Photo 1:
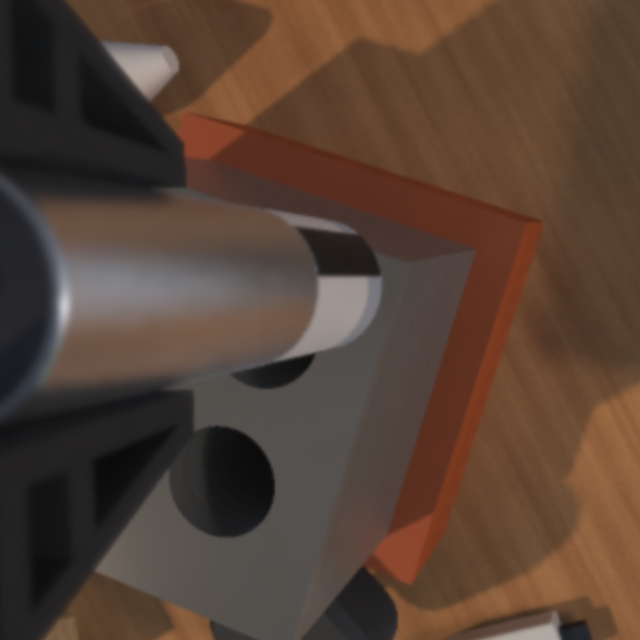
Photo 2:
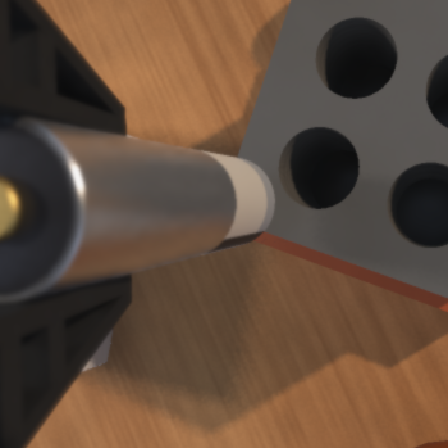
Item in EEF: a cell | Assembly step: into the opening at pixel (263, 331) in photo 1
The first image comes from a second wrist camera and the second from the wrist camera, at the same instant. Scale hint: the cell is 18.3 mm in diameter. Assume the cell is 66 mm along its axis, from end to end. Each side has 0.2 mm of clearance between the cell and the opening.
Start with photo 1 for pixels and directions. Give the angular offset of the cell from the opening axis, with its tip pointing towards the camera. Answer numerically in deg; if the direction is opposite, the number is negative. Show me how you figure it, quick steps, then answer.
If it were straight, the cell would be seen about 23° from end-on
It's seen about 22° from end-on
Its rear end leans 23 - 22 = 1° nearer to the camera, so its tip points further from the camera
Answer: -1
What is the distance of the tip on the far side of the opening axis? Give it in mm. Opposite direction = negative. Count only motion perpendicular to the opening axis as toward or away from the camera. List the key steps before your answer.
Photo 1: tip at (319, 284), opening at (263, 331)
Photo 2: tip at (233, 201), opening at (318, 167)
Let g be the gap along the axis, d the offset away from photo 1's camera, and s the offset downward in photo 1
s ≈ -4.5 mm
In photo 1 it looks -9.0 mm out along the axis: 0.45 g + 0.89 d + 0.03 s = -9.0
In photo 2 it looks 11.5 mm out along the axis: 0.23 g - 0.68 d + 0.7 s = 11.5
Solving: g = 13.7 mm, d = -16.9 mm
Answer: -16.9
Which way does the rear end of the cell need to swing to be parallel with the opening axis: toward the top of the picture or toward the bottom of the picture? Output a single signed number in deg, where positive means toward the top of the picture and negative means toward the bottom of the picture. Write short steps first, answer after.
Tip at (319, 284)
50 mm back along its center line: (86, 291)
If it were straight, that would be at (84, 335)
The difference has a component of 41.3 px toward the top of the picture
At about 12.24 px/mm, that's 41.3 / 12.24 = 3.4 mm
Its rear end leans asin(3.4 / 50) = 4° that way, so its tip points toward the bottom of the picture
Answer: -4
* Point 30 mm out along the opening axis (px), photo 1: (155, 363)
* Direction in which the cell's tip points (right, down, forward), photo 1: [0.18, -0.01, 0.98]
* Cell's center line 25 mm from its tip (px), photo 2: (179, 203)
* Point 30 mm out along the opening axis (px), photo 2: (285, 147)
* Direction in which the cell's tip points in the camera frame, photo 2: [0.18, -0.01, 0.98]
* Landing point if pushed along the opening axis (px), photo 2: (253, 205)
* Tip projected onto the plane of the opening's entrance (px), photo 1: (353, 277)
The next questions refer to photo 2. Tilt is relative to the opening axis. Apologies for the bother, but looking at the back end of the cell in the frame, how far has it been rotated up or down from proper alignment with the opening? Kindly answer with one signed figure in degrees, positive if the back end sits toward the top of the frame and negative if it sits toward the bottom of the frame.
-4°
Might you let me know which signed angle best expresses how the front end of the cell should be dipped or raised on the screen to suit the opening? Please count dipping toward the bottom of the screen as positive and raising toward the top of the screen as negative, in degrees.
+4°
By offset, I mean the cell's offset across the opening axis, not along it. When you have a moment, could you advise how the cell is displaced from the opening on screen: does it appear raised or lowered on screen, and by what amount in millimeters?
Lowered, 13.0 mm
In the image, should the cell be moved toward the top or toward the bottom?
Top
